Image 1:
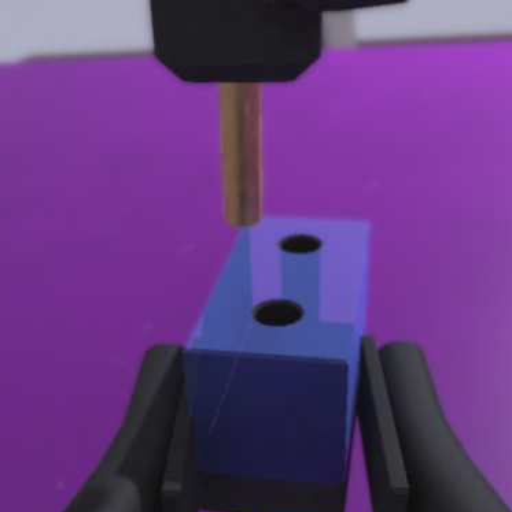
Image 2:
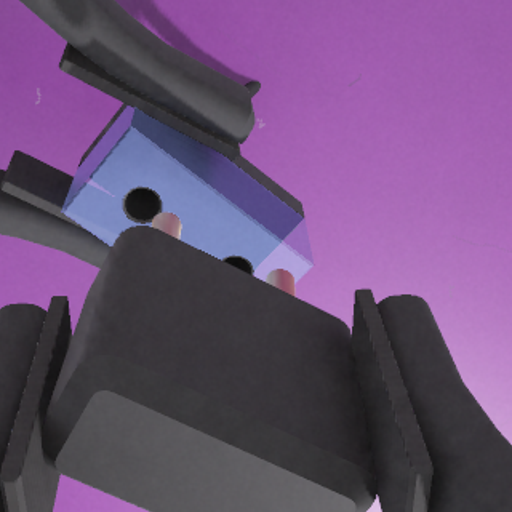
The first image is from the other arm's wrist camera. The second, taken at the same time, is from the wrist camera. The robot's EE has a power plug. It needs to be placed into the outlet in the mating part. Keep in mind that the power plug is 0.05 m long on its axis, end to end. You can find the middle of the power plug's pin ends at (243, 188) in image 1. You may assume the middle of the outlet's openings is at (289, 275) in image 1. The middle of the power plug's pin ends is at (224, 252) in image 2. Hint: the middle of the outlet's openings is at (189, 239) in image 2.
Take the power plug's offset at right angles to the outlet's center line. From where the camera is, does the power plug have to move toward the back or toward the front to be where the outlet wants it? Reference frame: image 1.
front
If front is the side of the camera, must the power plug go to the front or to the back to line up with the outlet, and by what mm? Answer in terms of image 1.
To the front, 3.3 mm.
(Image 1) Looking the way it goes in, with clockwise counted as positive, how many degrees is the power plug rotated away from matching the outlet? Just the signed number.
-11
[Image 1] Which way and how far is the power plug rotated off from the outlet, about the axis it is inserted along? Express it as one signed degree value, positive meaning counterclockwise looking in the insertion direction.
+11°
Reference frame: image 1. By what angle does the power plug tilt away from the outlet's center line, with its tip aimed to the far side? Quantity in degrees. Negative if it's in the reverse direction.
2
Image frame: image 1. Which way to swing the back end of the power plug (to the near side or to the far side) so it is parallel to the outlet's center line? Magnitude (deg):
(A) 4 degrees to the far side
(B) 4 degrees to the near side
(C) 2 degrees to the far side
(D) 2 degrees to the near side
C
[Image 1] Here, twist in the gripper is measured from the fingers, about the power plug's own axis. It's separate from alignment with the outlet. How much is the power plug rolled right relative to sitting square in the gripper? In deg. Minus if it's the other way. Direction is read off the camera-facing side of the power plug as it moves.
-29
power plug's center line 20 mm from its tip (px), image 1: (239, 20)
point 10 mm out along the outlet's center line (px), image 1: (288, 203)
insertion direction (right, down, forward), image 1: [0.02, 0.85, 0.53]
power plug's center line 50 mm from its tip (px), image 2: (206, 486)
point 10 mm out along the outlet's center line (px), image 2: (187, 269)
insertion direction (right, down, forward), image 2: [0.02, -0.49, 0.87]
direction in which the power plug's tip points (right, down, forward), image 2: [0.06, -0.50, 0.87]
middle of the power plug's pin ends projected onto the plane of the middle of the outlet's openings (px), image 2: (223, 221)
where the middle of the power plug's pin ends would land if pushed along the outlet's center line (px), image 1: (247, 264)
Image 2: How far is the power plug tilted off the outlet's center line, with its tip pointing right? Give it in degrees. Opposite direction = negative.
2
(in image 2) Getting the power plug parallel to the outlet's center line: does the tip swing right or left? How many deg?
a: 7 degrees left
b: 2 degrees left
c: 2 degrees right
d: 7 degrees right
b
